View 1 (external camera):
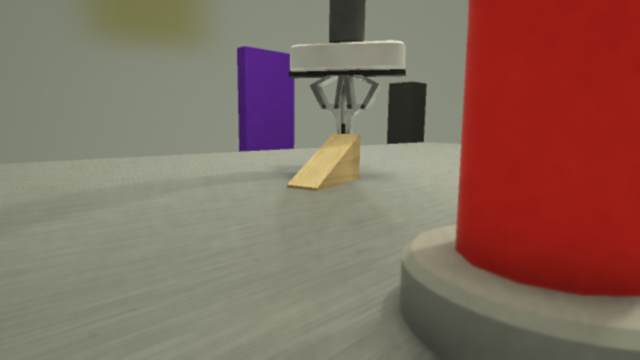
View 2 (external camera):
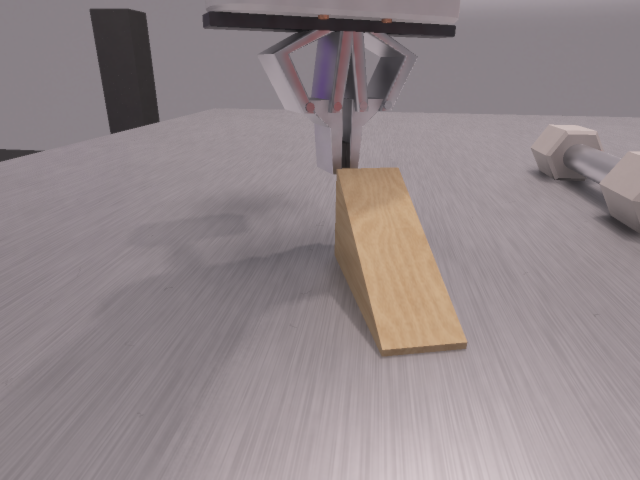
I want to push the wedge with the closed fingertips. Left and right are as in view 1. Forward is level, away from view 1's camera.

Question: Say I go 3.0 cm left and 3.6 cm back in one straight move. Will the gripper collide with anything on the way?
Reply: Yes.
